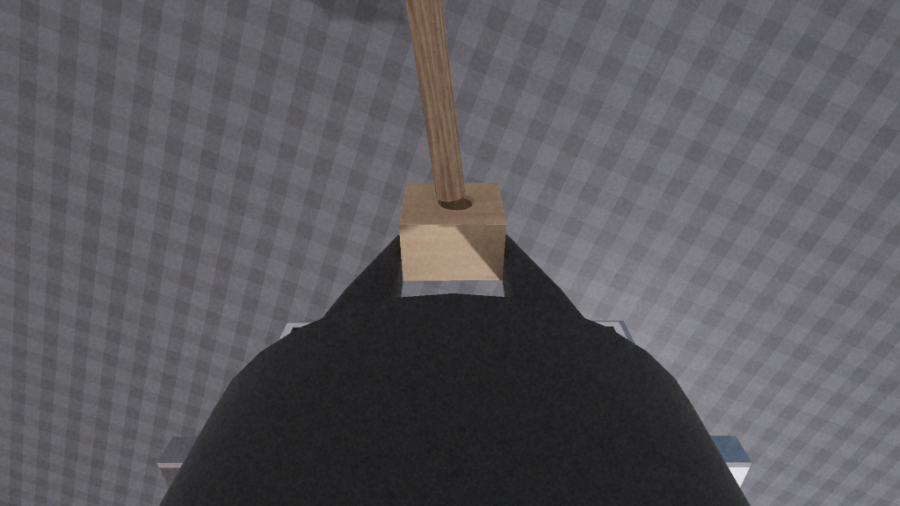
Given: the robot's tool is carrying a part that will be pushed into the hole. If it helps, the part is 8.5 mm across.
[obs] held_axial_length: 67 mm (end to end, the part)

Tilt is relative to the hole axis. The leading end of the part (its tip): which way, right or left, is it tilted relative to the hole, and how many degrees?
Right, 7°

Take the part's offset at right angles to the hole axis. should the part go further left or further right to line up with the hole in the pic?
further right

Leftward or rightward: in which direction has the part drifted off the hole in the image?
Leftward

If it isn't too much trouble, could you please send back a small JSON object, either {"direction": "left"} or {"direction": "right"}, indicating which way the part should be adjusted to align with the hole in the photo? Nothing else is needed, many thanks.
{"direction": "right"}

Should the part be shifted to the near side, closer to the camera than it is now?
Yes

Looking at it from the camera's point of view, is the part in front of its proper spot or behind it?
behind

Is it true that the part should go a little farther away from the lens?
No
